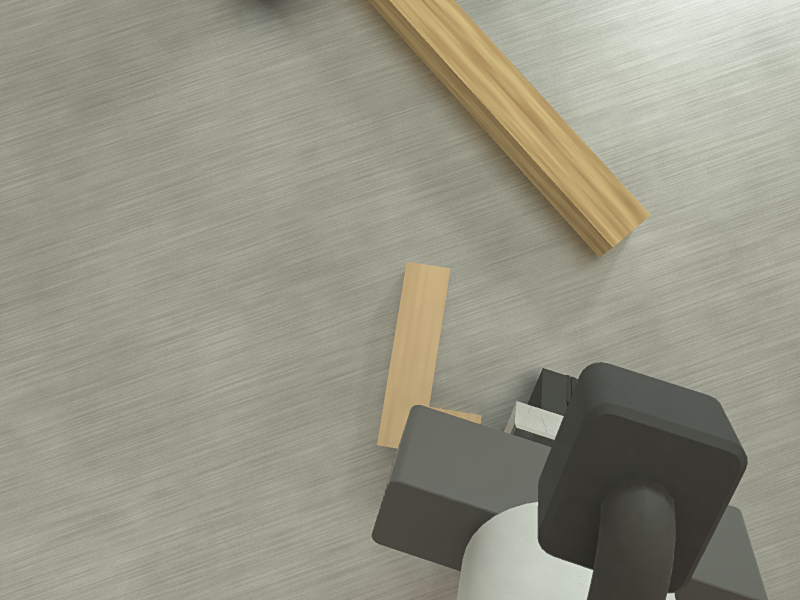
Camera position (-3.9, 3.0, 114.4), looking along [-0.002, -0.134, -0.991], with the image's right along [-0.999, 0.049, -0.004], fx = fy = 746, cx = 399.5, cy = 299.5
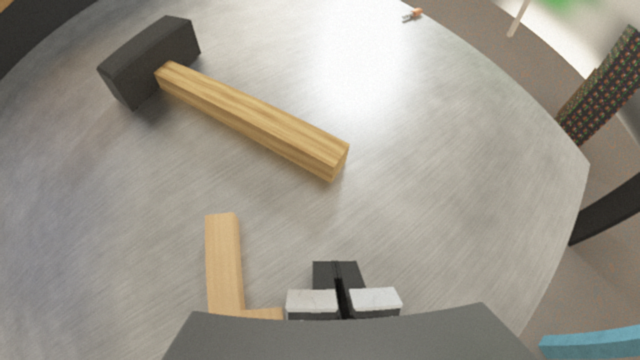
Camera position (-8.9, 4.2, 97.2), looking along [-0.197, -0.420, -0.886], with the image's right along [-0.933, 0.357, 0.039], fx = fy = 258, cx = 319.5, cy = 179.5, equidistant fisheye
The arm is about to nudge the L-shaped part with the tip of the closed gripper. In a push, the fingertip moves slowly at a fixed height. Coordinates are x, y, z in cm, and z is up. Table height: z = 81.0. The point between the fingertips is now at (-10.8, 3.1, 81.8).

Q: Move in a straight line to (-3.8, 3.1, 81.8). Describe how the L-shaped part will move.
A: It slides, and turns clockwise by about 50° (seen from above).

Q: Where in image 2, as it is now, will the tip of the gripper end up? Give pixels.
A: (222, 312)

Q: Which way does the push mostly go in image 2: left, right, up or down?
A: left

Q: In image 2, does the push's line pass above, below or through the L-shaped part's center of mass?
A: Below it

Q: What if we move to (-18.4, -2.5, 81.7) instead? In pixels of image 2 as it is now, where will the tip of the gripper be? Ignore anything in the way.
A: (399, 162)

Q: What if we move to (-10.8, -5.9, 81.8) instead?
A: (286, 153)

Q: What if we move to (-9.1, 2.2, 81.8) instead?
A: (301, 272)

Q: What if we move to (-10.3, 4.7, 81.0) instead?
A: (334, 303)

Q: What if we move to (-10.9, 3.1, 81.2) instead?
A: (335, 276)

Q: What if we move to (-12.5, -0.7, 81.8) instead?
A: (336, 210)
